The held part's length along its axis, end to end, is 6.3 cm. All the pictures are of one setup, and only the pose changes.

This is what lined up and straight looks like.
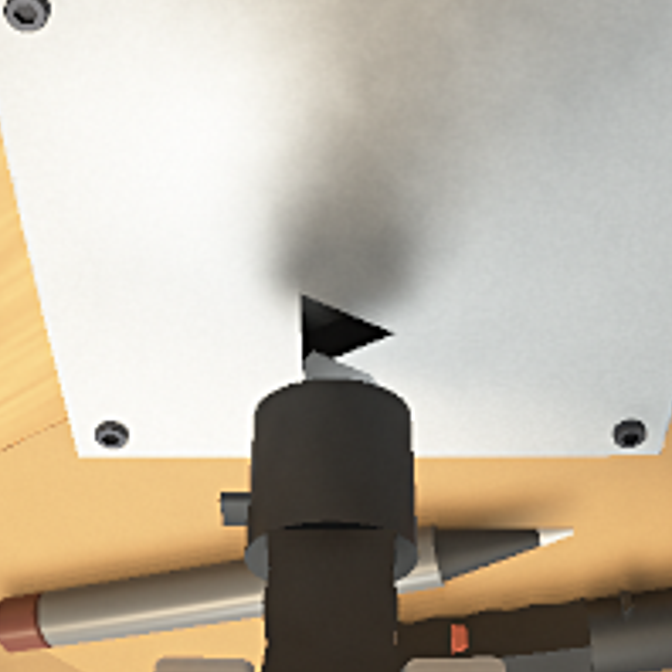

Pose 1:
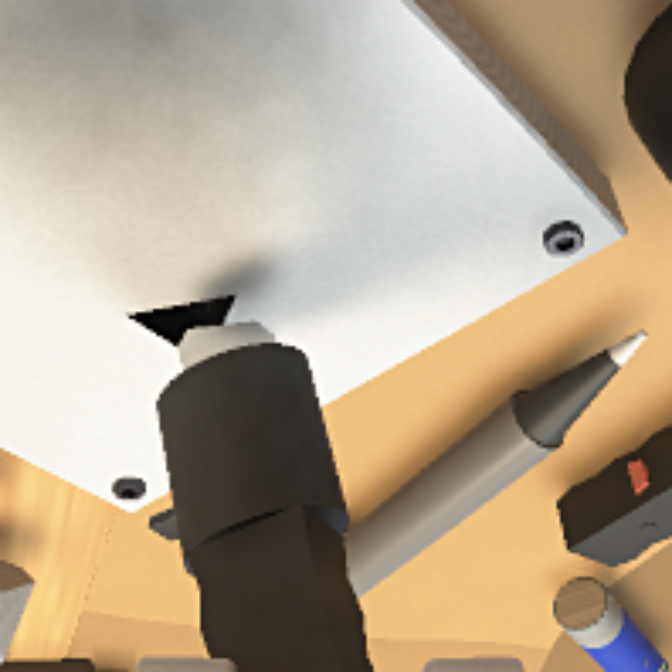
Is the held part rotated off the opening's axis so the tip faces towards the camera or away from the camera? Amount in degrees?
Towards, 3°
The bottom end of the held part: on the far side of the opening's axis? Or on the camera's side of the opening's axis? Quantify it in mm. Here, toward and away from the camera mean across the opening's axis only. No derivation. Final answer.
Camera's side, 2.5 mm
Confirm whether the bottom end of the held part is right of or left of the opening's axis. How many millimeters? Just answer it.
Right, 3.5 mm
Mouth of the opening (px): [189, 325]
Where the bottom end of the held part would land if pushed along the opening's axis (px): [220, 310]

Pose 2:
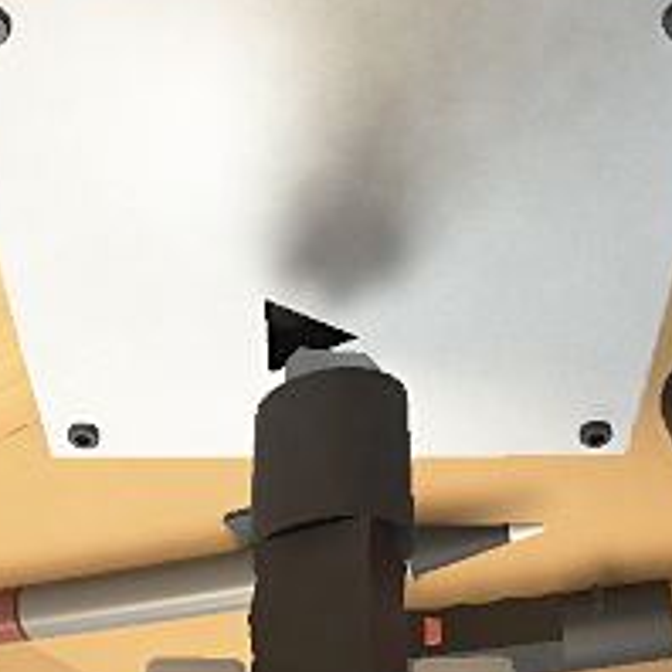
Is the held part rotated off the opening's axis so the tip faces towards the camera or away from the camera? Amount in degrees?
Towards, 1°
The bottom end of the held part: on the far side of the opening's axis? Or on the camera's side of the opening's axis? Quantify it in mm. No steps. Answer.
Camera's side, 3.6 mm
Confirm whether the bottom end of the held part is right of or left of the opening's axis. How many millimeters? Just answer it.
Right, 3.8 mm
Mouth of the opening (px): [297, 337]
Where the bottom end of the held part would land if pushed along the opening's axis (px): [330, 316]

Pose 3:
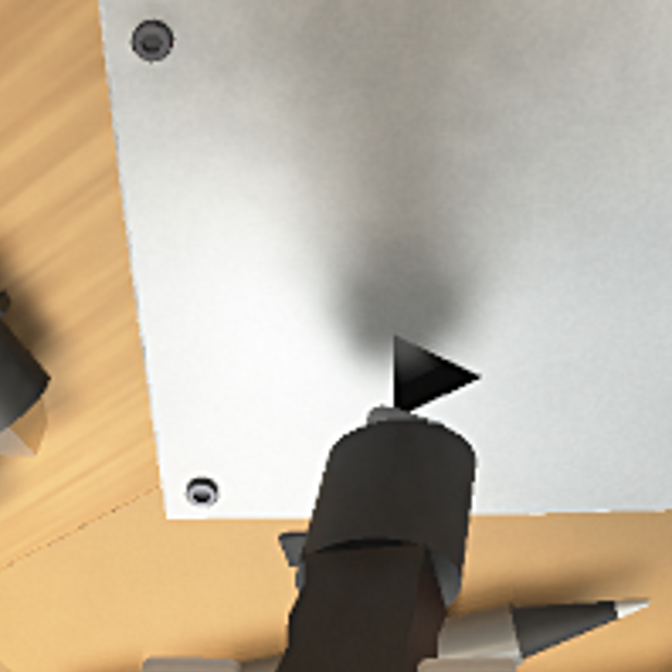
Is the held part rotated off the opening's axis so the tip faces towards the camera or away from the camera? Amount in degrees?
Towards, 1°
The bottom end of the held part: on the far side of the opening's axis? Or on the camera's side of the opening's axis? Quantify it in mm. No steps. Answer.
Far side, 1.1 mm
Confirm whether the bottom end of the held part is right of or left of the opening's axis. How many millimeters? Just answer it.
Left, 2.3 mm
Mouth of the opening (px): [423, 377]
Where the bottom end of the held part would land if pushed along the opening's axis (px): [405, 387]

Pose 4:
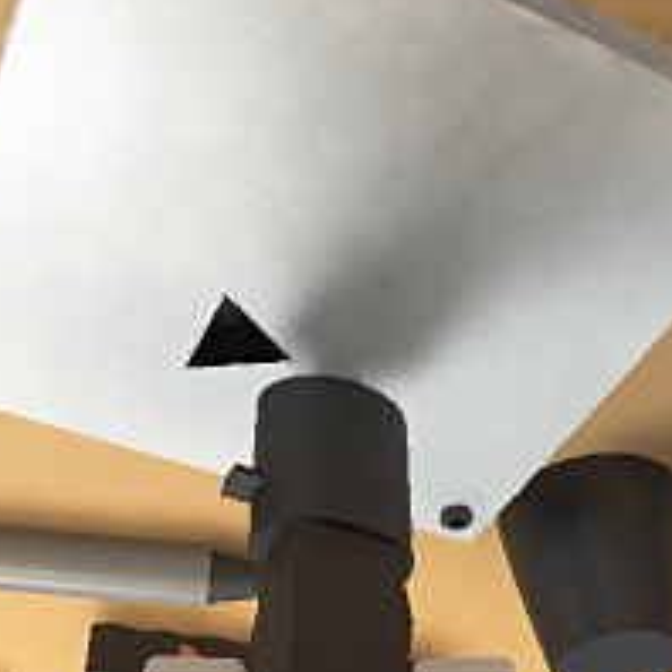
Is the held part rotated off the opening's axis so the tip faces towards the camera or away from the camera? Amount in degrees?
0°
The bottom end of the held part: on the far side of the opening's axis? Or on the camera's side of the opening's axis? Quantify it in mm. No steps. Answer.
Far side, 3.7 mm
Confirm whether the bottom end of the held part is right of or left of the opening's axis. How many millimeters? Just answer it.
Right, 11.0 mm
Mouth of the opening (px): [234, 342]
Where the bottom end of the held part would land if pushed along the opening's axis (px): [332, 366]

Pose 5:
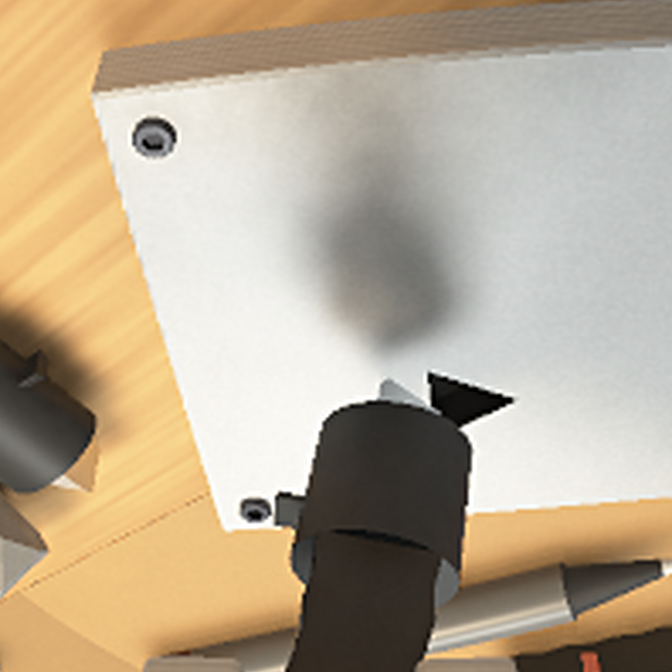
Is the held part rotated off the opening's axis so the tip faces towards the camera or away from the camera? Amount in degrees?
Away, 6°
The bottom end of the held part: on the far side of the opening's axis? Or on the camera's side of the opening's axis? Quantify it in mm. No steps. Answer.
Camera's side, 7.8 mm
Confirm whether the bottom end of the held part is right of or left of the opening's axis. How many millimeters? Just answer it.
Left, 6.8 mm
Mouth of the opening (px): [460, 404]
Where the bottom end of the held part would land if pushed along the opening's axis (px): [400, 364]

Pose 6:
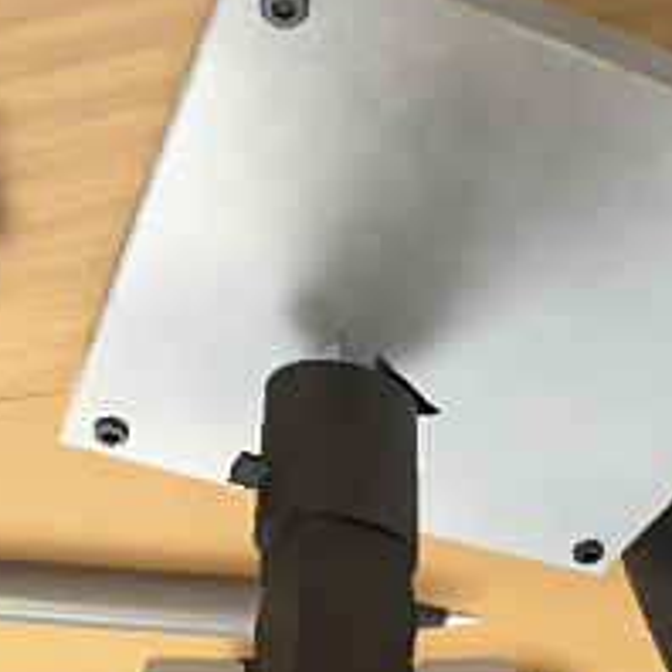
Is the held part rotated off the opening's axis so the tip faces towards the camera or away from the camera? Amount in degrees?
Towards, 4°
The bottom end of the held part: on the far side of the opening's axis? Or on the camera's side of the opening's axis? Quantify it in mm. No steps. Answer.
Camera's side, 8.3 mm
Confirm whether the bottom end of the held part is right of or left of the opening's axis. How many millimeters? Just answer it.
Left, 4.7 mm
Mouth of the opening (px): [385, 398]
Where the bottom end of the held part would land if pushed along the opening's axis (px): [342, 348]

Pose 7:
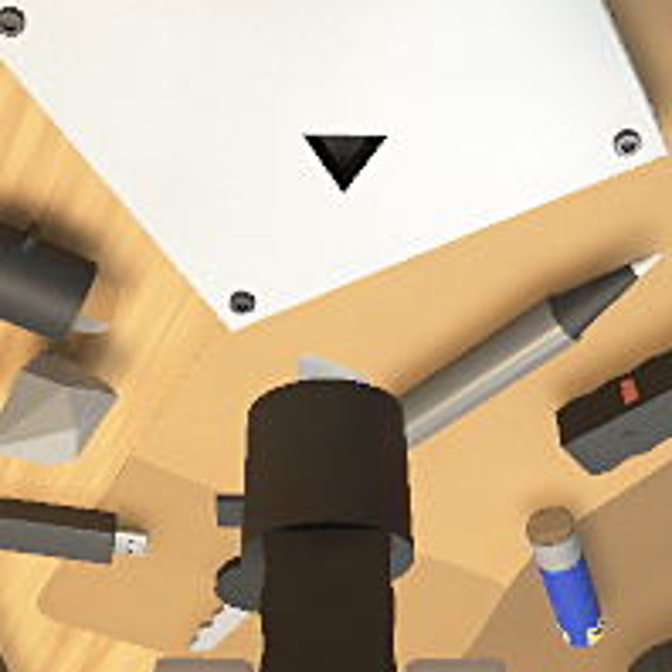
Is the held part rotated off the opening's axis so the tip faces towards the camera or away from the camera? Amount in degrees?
0°
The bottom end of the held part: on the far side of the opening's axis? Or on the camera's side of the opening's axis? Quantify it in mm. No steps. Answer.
Camera's side, 5.5 mm
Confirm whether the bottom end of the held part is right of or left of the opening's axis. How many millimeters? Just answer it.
Left, 2.6 mm
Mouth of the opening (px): [344, 155]
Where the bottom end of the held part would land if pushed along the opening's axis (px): [326, 124]
